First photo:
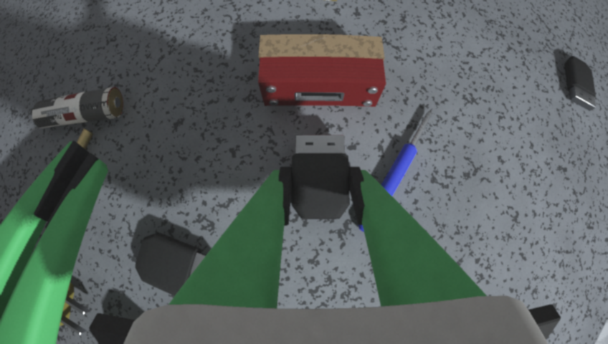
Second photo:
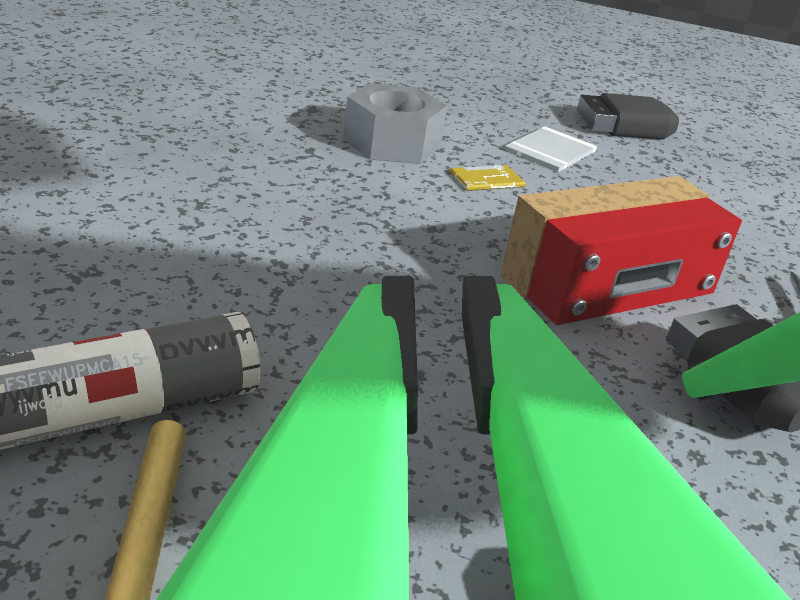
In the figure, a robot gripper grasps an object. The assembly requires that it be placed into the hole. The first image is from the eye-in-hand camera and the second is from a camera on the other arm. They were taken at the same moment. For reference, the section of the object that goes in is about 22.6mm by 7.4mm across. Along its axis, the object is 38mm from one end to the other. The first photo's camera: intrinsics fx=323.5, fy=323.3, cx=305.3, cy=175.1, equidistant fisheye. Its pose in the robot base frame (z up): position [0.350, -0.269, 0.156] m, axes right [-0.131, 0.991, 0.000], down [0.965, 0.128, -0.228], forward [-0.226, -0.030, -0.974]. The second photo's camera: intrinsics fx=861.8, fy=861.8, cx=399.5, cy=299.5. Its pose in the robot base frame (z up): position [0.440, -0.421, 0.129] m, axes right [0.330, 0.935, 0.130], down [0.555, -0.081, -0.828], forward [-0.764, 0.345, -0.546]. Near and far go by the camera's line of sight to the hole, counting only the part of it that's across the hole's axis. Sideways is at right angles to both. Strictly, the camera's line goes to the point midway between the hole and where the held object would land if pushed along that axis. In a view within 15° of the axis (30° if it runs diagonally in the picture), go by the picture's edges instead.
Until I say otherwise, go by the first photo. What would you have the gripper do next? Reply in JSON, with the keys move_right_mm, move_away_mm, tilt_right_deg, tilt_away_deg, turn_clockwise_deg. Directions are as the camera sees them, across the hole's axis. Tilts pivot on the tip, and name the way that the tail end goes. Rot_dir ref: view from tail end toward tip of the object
{"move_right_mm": 0.0, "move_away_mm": 0.0, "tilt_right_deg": 0, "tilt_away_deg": 0, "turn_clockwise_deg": 0}
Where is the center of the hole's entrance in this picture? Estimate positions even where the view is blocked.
(319, 96)
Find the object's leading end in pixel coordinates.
(319, 137)
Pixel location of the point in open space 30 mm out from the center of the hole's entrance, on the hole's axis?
(319, 153)
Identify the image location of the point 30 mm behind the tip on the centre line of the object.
(320, 200)
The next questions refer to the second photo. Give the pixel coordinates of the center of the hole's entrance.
(646, 278)
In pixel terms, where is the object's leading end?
(701, 321)
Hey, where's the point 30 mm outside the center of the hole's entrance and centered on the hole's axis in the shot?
(723, 339)
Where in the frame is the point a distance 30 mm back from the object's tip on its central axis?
(789, 392)
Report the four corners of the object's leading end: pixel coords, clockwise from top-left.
(673, 317), (736, 303), (727, 325), (664, 340)
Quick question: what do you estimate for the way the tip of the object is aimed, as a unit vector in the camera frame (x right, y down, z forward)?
[-0.45, -0.54, 0.71]
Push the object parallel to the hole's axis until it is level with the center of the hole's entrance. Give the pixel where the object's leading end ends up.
(646, 278)
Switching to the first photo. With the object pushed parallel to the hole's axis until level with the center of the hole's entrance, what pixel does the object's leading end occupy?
(319, 96)
